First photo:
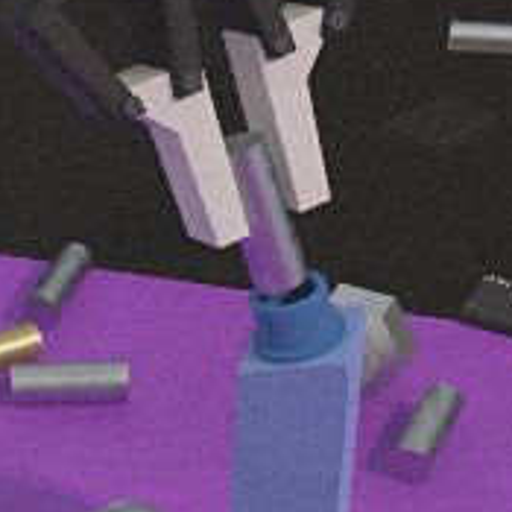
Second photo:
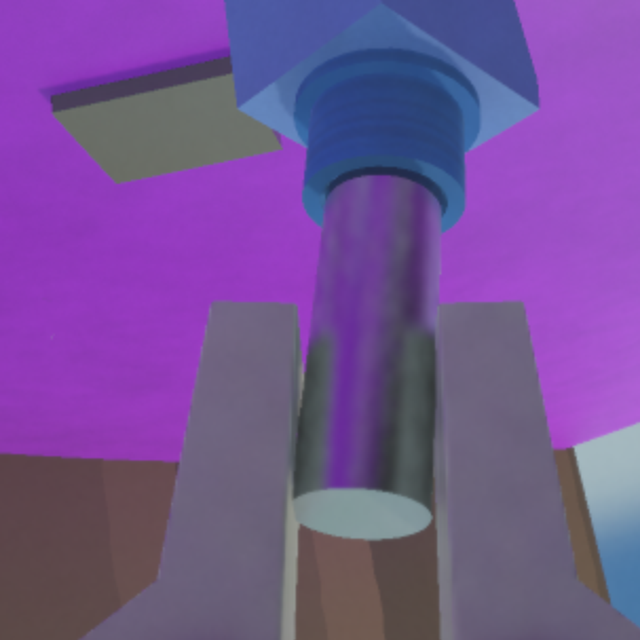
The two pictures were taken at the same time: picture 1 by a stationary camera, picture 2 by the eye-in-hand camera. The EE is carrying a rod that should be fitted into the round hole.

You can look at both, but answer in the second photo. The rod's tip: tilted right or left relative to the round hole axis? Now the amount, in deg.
Right, 1°

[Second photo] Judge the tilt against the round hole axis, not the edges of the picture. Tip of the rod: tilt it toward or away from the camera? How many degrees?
Toward, 4°

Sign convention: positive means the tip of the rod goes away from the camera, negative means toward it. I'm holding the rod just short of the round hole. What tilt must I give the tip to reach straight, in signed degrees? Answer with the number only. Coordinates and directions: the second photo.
-4

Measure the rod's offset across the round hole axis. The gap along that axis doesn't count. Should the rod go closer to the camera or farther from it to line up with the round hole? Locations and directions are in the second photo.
Farther
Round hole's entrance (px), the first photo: (287, 290)
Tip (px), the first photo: (282, 280)
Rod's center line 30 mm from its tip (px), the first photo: (244, 168)
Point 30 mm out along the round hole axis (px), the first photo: (257, 179)
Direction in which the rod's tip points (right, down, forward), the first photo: [0.33, 0.86, 0.40]
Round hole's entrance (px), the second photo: (383, 203)
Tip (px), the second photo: (382, 212)
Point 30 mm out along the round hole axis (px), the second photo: (372, 448)
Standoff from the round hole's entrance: 2 mm
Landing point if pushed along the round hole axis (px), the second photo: (383, 196)
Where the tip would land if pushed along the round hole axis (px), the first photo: (284, 288)
